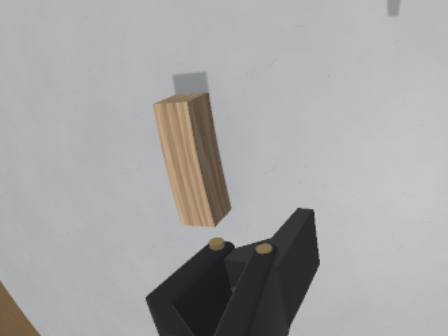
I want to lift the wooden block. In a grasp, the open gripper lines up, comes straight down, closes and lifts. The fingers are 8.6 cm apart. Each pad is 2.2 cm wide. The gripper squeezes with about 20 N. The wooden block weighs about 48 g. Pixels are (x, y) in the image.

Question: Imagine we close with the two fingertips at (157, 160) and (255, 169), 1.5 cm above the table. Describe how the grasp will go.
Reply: It's held firmly, and lifts cleanly.
